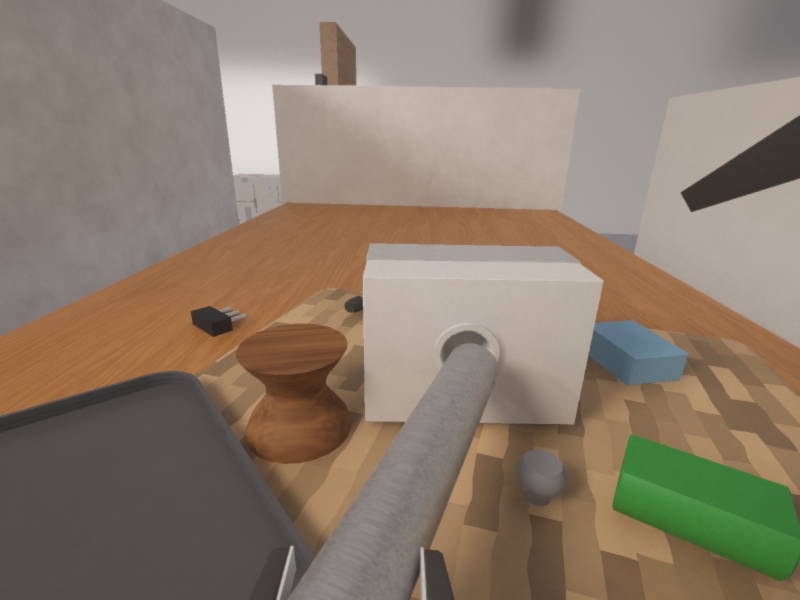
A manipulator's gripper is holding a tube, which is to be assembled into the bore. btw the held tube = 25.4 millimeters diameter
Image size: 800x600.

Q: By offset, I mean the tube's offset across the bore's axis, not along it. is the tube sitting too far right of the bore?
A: yes
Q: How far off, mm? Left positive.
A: -1.1 mm
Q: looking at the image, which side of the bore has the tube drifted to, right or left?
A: right
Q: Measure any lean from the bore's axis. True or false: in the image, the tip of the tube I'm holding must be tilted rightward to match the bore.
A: False
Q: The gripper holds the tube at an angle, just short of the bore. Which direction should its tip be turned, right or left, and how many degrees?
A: Left, 21 degrees
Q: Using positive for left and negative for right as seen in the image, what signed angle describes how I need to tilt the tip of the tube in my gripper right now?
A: 21°
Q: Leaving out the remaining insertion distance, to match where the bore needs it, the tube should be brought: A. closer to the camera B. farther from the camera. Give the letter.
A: B
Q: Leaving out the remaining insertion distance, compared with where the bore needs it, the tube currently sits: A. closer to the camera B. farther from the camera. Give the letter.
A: A
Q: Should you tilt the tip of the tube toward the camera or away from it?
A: toward
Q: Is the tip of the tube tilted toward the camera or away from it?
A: away
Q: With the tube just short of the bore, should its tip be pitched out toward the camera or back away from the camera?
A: Out toward the camera
